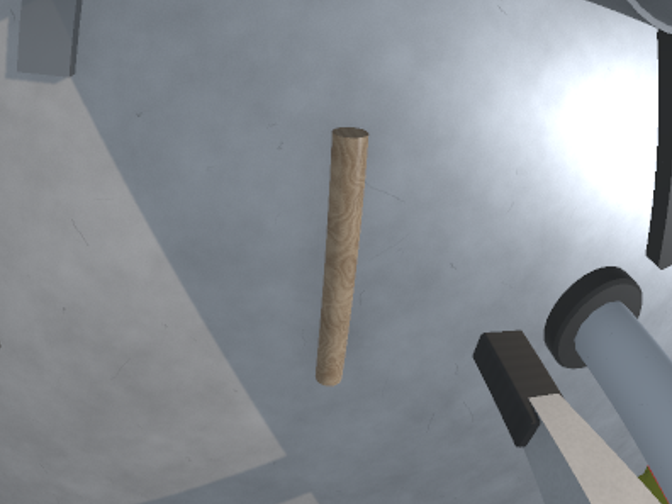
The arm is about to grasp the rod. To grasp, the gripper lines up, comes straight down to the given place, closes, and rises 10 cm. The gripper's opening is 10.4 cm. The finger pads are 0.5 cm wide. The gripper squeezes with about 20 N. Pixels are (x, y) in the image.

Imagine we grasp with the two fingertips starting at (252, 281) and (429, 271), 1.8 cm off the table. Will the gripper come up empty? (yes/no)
yes
